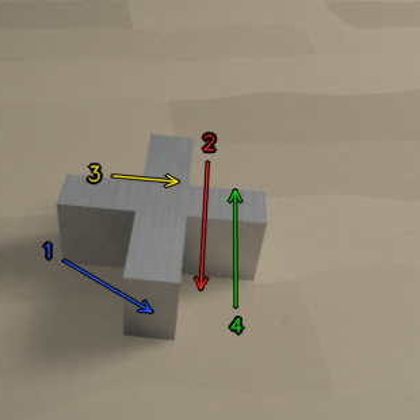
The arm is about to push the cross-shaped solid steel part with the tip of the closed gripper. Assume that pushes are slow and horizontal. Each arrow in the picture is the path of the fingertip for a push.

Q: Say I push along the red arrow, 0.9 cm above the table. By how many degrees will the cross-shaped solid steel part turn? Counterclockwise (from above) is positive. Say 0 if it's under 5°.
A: -37
